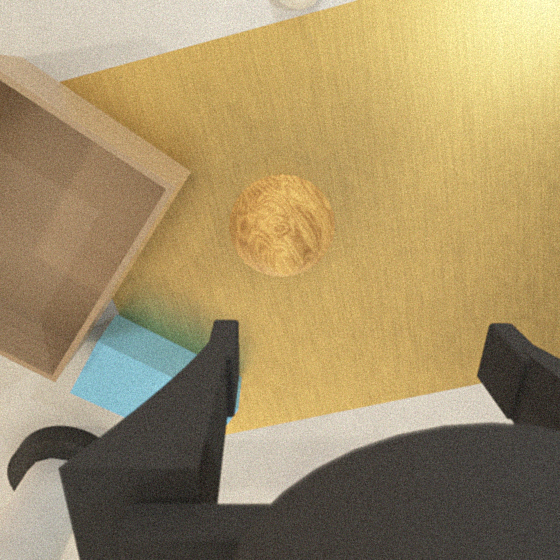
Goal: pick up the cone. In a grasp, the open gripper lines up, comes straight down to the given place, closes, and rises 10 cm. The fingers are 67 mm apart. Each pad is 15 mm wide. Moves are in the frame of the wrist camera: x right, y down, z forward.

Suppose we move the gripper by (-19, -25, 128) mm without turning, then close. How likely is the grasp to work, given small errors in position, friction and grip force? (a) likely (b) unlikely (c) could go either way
c

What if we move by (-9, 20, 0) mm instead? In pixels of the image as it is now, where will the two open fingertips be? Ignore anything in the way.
(205, 422) and (447, 424)

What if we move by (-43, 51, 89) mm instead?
(166, 425) and (307, 426)

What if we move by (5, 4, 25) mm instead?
(261, 349) and (462, 351)

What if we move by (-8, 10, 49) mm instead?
(229, 354) and (402, 356)

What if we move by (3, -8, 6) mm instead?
(252, 315) and (482, 318)

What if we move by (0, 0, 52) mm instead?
(251, 327) and (422, 329)

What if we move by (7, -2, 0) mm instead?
(265, 342) and (507, 344)
